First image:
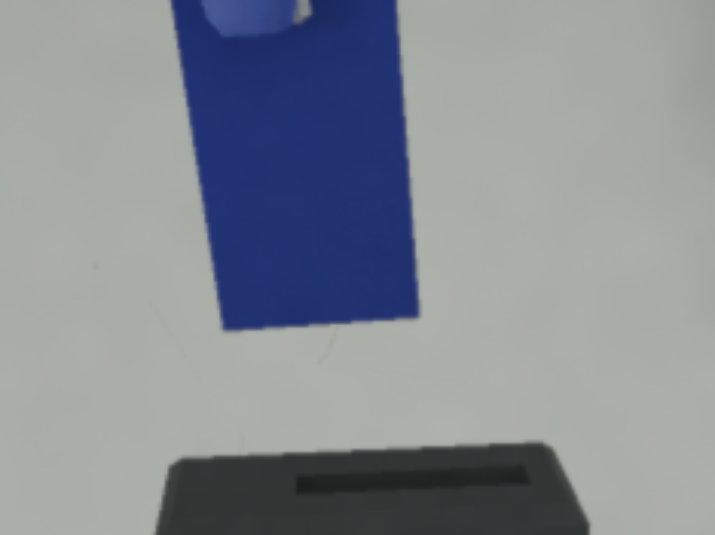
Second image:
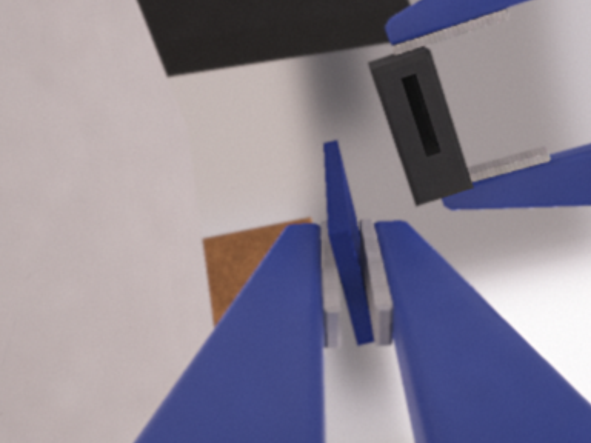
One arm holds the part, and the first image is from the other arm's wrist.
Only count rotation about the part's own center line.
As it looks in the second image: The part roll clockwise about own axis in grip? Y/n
no
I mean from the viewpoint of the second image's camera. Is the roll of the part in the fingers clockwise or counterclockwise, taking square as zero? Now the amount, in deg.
counterclockwise, 12 deg
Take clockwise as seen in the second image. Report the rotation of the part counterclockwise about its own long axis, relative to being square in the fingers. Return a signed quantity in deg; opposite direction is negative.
12
